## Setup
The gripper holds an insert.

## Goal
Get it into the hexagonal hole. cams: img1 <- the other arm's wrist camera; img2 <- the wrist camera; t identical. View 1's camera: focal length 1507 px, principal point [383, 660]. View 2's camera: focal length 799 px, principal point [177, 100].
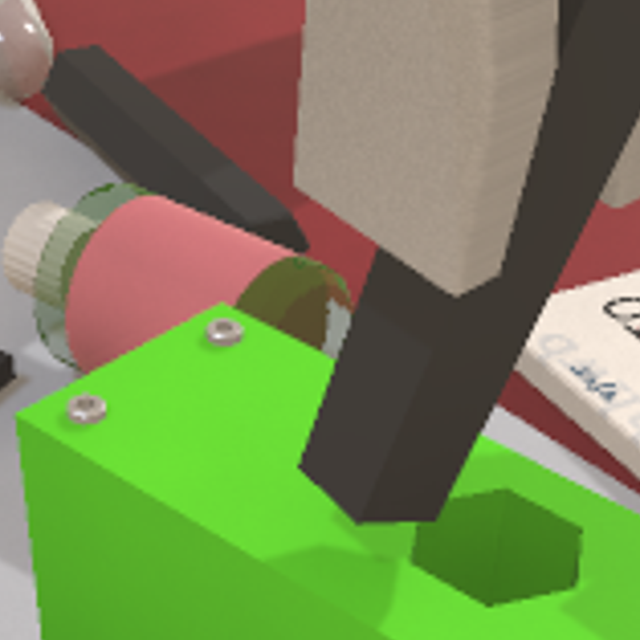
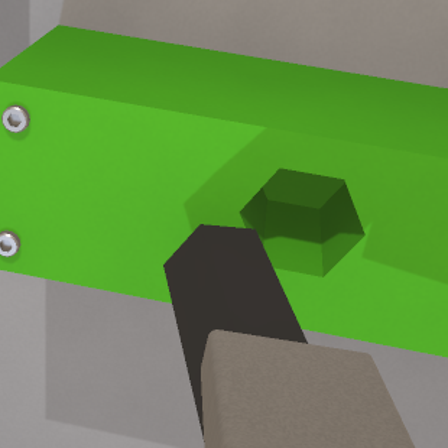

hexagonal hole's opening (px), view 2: [301, 223]

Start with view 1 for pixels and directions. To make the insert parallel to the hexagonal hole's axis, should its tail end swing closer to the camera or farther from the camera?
farther

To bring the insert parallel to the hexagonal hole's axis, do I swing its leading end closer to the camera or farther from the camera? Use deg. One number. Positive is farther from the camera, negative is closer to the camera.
-11

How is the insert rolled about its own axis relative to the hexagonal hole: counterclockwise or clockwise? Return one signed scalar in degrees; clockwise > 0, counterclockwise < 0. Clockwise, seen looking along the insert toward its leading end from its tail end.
3
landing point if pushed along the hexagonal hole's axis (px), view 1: [371, 523]
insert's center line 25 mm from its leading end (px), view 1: [454, 285]

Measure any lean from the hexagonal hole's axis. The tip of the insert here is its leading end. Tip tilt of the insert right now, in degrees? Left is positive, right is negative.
+13°
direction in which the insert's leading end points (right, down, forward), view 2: [-0.14, -0.36, 0.92]
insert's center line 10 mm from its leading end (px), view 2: [231, 306]
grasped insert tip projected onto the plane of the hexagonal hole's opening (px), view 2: [221, 244]
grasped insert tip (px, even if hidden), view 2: [217, 266]
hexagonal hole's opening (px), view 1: [497, 544]
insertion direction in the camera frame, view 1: [-0.07, 0.72, 0.69]
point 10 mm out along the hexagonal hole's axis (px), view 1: [509, 466]
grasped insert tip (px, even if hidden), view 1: [375, 468]
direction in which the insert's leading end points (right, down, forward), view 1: [-0.28, 0.54, 0.80]
